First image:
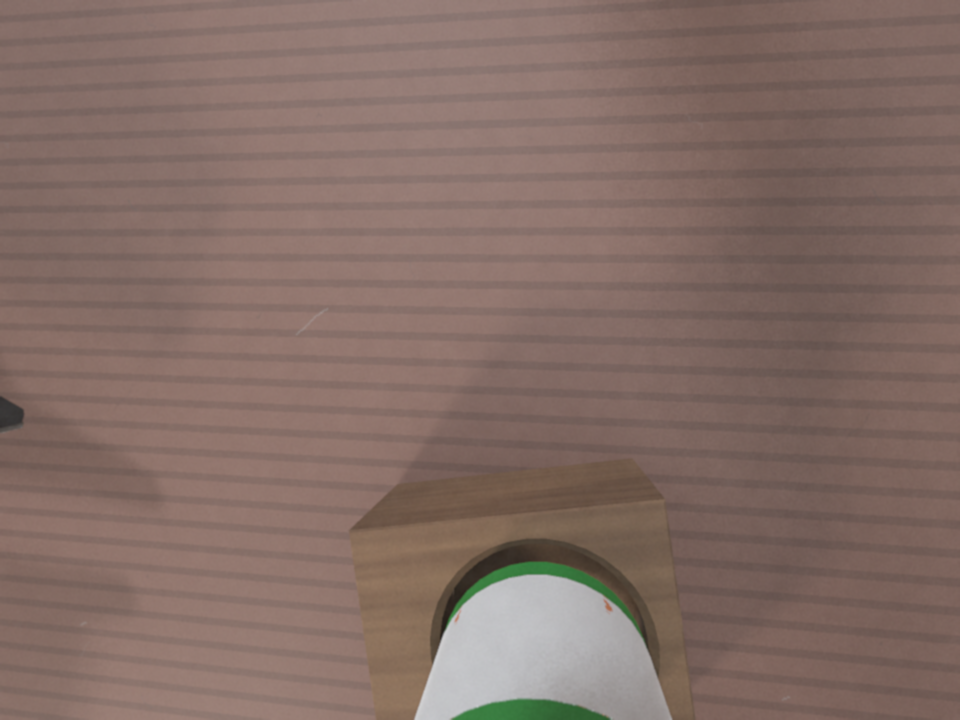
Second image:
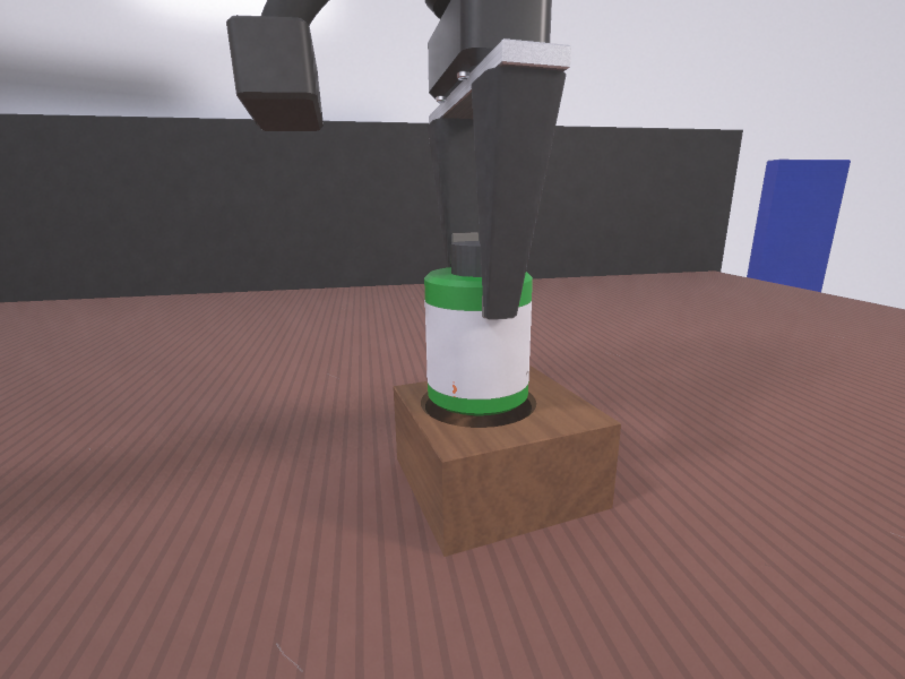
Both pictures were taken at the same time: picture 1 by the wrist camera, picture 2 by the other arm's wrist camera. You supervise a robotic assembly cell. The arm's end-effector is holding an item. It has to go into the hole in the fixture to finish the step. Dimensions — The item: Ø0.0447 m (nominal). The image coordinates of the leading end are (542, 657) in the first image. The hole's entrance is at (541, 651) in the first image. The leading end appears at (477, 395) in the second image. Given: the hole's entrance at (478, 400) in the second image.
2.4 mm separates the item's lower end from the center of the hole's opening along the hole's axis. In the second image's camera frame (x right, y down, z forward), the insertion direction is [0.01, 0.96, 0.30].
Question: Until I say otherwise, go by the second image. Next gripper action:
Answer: It's lined up and straight, so push it straight in.
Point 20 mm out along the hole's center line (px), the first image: (541, 716)
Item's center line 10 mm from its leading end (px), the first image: (542, 688)
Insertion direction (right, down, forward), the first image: [0.12, -0.03, 0.99]
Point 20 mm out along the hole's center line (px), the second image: (478, 358)
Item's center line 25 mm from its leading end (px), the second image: (477, 342)
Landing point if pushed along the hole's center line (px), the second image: (477, 400)
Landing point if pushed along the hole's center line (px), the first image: (542, 650)
